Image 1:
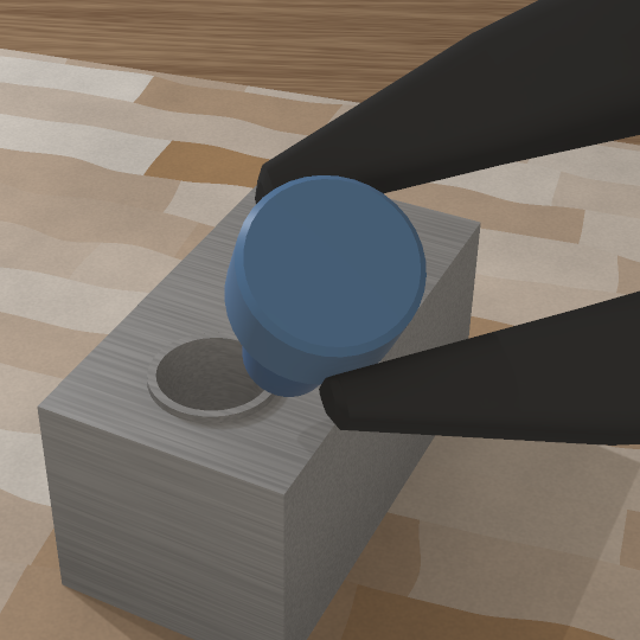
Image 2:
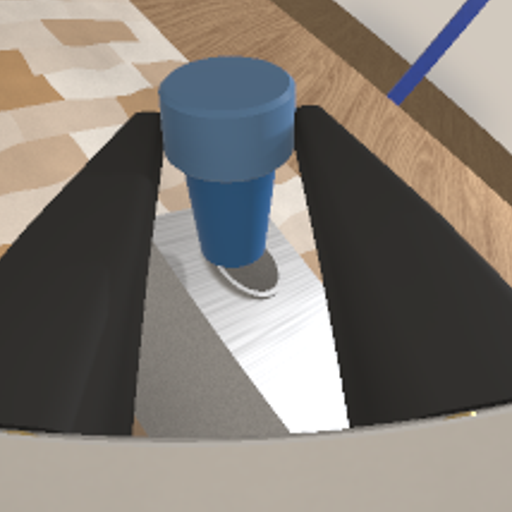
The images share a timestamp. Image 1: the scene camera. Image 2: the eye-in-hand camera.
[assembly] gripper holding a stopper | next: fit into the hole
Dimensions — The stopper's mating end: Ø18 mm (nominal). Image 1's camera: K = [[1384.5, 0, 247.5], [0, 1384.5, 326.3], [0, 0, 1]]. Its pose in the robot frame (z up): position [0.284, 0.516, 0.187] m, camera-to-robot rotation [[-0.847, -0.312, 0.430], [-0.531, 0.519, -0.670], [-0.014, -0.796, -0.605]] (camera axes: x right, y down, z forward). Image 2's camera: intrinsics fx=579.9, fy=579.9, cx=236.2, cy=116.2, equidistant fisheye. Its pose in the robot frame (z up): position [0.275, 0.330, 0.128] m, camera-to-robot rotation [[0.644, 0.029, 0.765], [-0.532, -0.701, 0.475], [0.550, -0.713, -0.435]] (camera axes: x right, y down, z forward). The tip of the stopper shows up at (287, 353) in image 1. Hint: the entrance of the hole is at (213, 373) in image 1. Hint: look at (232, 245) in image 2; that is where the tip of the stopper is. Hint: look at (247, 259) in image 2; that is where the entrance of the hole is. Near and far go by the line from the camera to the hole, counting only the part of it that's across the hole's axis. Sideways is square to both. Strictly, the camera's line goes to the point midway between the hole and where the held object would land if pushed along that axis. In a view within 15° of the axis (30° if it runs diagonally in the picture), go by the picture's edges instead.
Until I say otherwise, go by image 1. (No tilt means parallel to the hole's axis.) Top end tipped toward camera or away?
toward

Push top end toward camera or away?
away

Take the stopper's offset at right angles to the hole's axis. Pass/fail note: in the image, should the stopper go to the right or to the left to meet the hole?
To the left

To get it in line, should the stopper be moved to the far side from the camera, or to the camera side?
To the far side from the camera, 7.2 mm.

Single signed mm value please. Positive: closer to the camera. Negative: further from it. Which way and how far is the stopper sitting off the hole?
7.2

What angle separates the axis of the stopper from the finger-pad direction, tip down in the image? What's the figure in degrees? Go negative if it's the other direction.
0.0

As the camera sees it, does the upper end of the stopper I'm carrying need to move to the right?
No

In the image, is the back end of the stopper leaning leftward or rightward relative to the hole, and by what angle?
Rightward, 7.3°
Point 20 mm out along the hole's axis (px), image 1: (209, 273)
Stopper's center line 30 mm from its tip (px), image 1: (319, 287)
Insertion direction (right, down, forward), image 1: [0.01, 0.80, 0.61]
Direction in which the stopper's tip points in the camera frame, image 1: [-0.12, 0.32, 0.94]
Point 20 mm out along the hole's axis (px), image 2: (296, 208)
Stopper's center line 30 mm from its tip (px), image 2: (228, 126)
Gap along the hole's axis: 9.6 mm
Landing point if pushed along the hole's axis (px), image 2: (210, 270)
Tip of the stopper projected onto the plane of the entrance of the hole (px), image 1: (287, 400)
